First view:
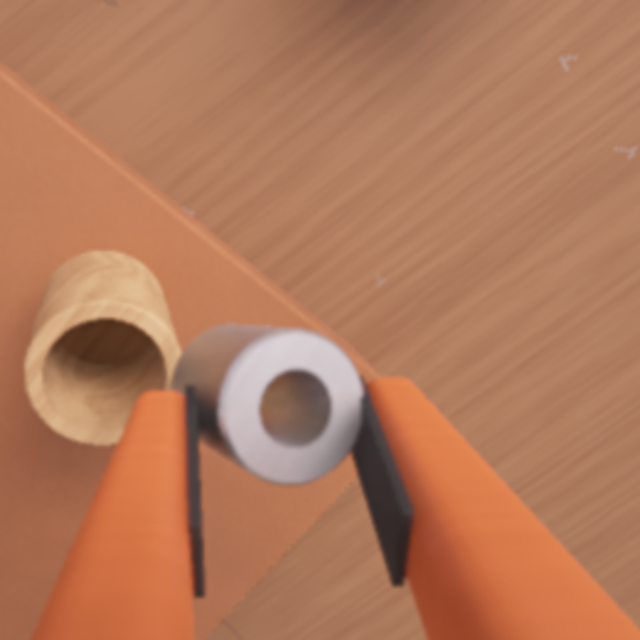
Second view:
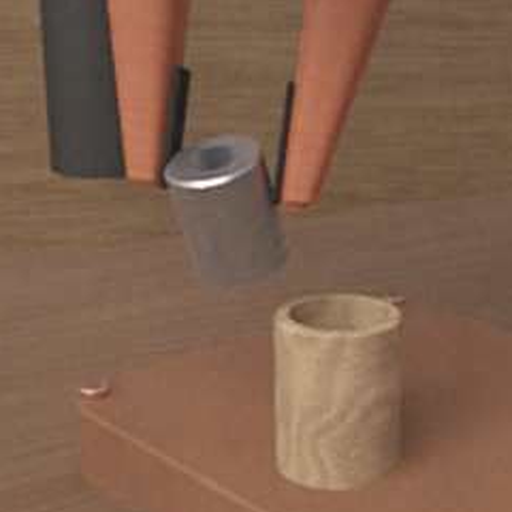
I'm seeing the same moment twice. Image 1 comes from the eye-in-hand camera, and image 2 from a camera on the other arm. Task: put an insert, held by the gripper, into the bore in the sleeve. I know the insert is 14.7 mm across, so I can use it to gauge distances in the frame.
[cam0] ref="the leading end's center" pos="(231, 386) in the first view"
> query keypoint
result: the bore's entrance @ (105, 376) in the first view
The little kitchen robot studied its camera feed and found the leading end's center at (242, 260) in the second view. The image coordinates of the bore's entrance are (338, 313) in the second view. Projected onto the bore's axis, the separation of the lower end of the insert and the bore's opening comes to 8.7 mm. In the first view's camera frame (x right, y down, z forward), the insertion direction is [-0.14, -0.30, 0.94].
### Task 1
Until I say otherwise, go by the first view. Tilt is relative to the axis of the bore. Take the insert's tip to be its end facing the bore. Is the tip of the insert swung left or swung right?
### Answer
It's swung left.
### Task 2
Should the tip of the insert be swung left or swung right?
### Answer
It should be swung right.
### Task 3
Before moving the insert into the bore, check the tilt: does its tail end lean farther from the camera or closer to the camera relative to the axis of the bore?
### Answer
Closer
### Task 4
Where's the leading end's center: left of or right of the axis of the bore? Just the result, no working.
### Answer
Right
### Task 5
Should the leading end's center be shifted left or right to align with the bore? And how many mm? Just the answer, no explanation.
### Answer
14.7 mm left
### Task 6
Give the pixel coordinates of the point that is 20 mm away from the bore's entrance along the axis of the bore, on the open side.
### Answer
(107, 457)
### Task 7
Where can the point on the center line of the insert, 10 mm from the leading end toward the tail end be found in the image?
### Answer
(263, 397)
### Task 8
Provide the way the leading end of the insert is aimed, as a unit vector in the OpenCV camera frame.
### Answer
[-0.28, 0.01, 0.96]
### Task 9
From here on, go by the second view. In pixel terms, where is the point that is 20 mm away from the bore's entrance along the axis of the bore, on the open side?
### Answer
(338, 189)
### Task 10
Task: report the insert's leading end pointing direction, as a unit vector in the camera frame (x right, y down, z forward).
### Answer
[0.16, 0.82, 0.55]
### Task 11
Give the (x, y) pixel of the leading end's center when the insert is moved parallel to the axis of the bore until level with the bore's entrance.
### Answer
(244, 313)
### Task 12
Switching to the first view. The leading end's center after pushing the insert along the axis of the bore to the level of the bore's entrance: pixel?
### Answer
(219, 358)
